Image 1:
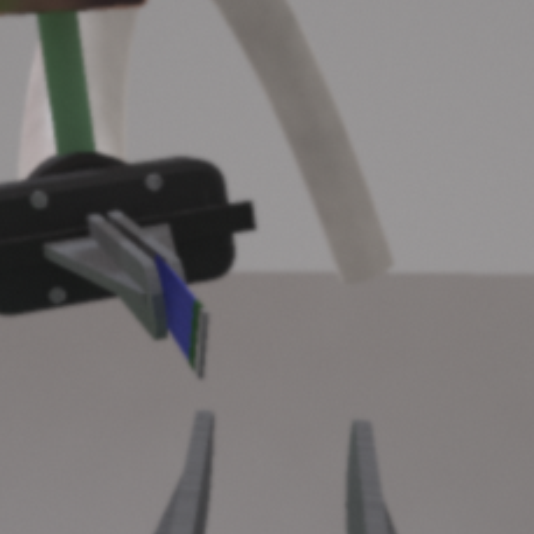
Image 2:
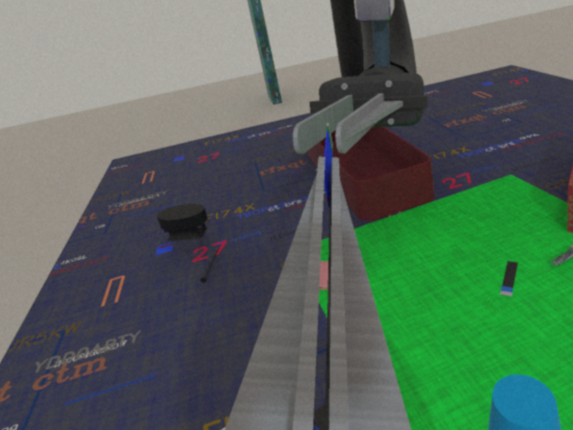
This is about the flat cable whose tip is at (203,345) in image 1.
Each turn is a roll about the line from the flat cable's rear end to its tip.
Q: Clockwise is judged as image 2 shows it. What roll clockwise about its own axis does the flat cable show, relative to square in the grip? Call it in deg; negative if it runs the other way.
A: -13

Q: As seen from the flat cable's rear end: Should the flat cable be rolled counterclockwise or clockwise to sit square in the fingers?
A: clockwise

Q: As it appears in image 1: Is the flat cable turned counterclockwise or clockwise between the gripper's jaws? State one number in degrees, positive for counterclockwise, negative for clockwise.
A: -13
